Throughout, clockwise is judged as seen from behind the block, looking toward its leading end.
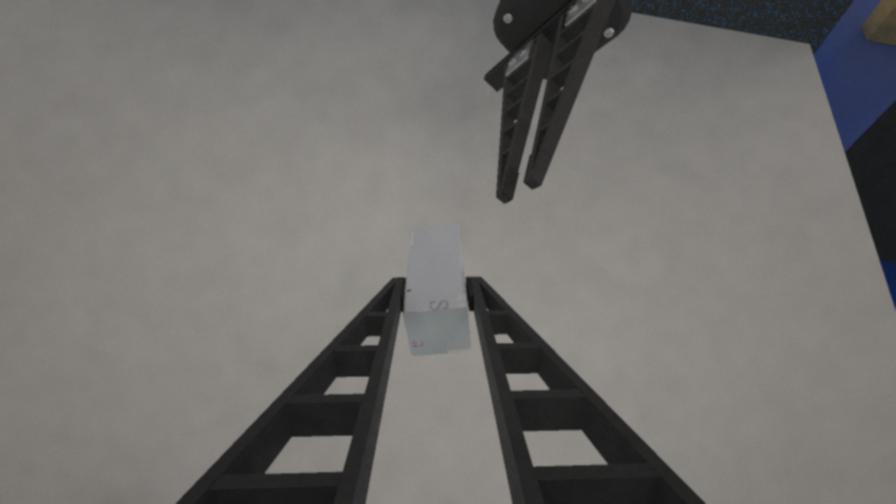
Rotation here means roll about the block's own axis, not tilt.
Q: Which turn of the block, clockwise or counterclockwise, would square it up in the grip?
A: Clockwise

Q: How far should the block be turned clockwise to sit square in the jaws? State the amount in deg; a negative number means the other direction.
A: +6

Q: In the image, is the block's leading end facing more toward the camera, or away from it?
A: Away
